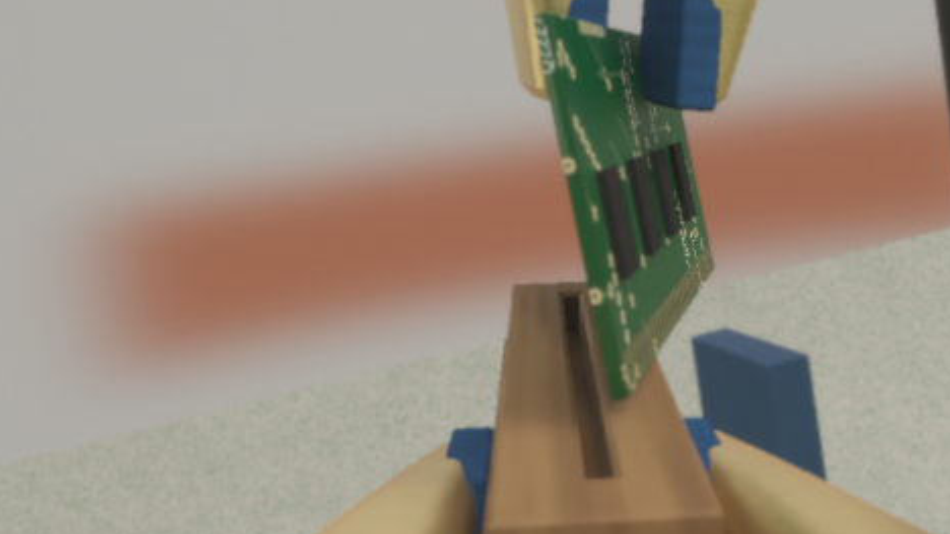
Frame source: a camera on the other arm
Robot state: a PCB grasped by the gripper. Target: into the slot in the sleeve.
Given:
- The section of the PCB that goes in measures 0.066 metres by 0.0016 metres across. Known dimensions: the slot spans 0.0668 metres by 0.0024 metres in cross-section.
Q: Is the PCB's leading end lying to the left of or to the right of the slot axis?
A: Right

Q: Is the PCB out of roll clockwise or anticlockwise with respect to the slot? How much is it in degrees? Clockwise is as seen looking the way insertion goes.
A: Clockwise, 17°

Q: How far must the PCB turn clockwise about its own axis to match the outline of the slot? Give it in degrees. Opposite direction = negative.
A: -17

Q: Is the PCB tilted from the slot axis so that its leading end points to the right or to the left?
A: Right

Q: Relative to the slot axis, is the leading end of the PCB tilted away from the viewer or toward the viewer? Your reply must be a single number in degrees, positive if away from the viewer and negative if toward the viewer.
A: -3

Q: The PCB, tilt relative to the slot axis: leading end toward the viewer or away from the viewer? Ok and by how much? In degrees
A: Toward, 3°

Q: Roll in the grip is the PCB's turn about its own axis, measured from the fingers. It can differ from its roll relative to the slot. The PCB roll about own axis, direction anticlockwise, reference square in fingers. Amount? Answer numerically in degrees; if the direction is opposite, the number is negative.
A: -30

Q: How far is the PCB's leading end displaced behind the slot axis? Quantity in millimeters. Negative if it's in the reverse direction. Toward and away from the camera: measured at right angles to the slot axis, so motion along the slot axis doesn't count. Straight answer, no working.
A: 10

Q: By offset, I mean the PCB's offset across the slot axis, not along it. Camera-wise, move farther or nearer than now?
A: Nearer

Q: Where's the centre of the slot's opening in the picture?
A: (581, 357)

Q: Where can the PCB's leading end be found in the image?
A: (676, 318)

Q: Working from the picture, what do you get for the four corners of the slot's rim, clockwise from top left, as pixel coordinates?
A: (562, 293), (579, 292), (614, 472), (584, 474)

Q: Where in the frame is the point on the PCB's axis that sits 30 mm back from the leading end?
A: (627, 79)

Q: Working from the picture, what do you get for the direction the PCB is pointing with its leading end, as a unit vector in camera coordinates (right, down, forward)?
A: [0.20, 0.98, -0.03]

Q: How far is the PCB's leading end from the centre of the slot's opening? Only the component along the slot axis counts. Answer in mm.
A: 2 mm

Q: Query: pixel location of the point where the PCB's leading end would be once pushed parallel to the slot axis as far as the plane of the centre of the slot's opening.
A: (676, 331)

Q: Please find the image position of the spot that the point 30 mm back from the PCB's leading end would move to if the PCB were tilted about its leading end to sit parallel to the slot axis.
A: (671, 74)

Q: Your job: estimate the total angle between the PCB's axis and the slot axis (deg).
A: 11°
